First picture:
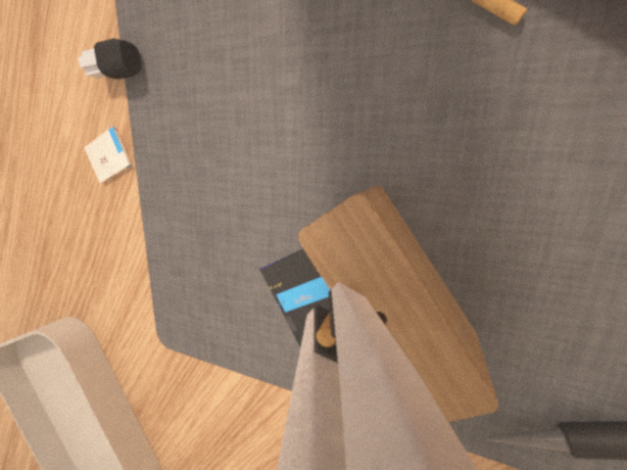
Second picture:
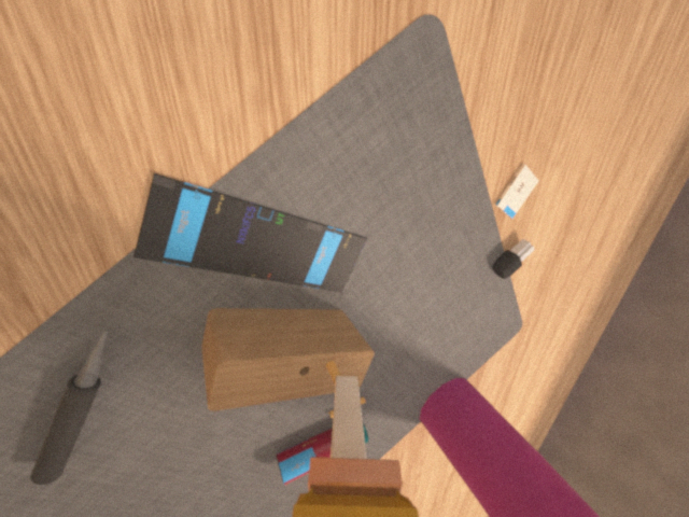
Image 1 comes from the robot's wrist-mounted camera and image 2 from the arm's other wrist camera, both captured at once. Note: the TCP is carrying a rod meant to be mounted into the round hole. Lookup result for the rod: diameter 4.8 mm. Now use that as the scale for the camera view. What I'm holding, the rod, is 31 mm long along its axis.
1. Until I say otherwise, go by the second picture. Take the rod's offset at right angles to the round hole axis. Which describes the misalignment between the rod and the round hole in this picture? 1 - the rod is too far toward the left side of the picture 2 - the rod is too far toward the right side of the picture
2

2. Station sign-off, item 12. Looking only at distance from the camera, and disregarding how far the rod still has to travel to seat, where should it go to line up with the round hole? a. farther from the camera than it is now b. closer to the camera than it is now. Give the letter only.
b

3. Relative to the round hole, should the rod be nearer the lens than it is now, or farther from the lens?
Nearer

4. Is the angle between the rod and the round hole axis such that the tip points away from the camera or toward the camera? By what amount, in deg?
Toward, 4 deg
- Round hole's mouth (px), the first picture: (378, 319)
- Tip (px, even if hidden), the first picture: (349, 292)
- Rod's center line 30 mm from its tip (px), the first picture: (326, 337)
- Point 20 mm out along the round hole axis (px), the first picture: (368, 355)
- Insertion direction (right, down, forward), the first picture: [0.36, -0.23, 0.91]
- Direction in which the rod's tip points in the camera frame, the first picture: [0.31, -0.17, 0.94]
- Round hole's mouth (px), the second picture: (305, 371)
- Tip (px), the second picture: (329, 363)
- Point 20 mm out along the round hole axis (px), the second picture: (320, 404)
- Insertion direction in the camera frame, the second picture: [-0.43, -0.44, 0.79]
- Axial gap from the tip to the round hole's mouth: 0 mm
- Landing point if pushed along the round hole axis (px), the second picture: (329, 363)
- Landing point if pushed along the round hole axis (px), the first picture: (349, 292)

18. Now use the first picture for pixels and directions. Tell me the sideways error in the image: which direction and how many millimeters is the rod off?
Left, 12 mm

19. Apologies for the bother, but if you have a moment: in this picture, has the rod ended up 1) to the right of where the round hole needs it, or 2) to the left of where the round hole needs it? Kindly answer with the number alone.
2
